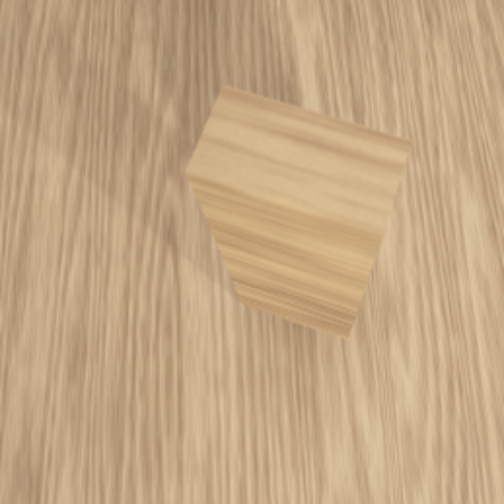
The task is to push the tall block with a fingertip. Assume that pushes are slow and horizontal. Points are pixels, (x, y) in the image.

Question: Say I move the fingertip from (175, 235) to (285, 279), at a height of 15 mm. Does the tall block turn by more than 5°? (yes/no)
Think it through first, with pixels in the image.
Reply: In the image, it goes mostly right.
The center of mass is at (302, 246). Projected to the push's height, it's at (303, 284).
The push's line passes through the center of mass.
Pushing right, through the center of mass, slides it with almost no turn.
Answer: no
